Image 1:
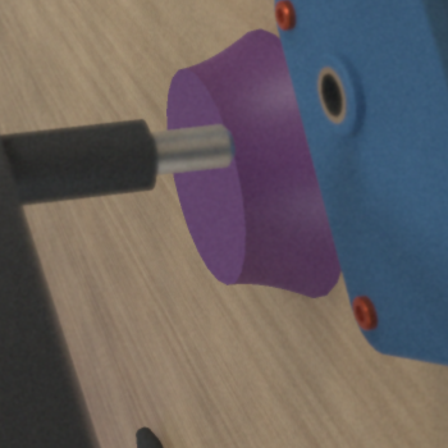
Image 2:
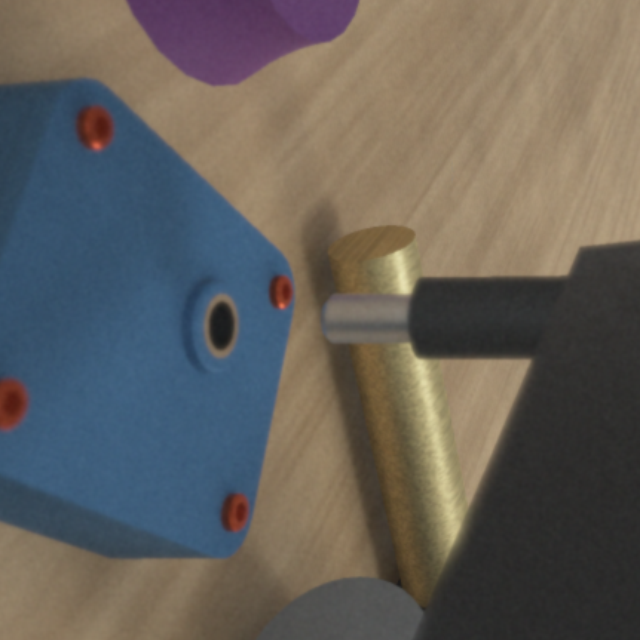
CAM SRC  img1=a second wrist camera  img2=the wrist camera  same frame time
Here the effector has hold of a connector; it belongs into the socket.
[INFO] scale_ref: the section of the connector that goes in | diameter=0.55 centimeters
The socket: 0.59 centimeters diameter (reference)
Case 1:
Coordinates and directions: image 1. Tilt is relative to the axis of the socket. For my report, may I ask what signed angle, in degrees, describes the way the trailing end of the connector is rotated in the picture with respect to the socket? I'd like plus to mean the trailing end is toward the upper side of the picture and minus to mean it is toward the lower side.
+3°

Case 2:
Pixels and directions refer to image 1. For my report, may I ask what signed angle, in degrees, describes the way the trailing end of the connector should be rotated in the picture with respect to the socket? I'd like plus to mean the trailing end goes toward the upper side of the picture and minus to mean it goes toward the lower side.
-3°

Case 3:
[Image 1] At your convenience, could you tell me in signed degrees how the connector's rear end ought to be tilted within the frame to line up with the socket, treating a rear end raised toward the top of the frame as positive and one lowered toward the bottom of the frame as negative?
-3°

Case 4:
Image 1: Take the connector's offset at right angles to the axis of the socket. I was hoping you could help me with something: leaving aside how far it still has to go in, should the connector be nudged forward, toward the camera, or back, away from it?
back

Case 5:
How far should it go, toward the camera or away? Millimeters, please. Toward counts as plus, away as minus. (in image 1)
-1.8 mm

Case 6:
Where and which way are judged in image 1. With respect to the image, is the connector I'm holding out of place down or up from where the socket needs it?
down

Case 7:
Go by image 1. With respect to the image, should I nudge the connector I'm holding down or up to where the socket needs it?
up
